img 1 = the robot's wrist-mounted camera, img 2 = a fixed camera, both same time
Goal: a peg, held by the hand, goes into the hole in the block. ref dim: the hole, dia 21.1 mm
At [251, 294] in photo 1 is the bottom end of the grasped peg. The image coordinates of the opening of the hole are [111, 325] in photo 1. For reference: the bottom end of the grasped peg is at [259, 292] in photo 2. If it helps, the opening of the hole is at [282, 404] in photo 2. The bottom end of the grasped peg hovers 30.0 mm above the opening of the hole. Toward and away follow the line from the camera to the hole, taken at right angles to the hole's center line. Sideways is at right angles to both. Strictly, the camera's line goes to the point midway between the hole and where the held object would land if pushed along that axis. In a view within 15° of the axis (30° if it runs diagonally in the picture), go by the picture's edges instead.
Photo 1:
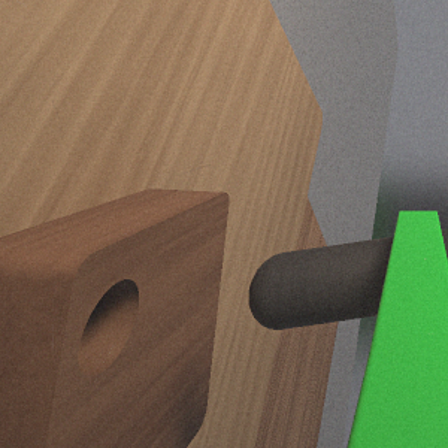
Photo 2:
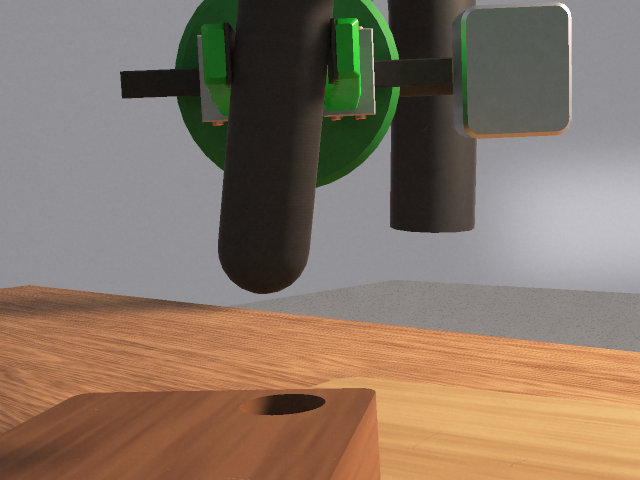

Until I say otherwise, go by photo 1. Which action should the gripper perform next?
Swing the peg's back end 10° down in the image, pivoting on its tip. Shift the peg 9.5 mm down in the image and 17.3 mm toward the camera. Then slide it straight in.
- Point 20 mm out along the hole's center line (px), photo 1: [182, 330]
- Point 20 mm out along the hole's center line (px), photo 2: [277, 322]
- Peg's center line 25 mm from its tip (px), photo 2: [269, 179]
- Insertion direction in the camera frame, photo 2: [0.06, 1.00, 0.06]
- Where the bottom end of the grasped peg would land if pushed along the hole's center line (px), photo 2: [268, 425]
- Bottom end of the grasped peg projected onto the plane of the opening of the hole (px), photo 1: [159, 287]
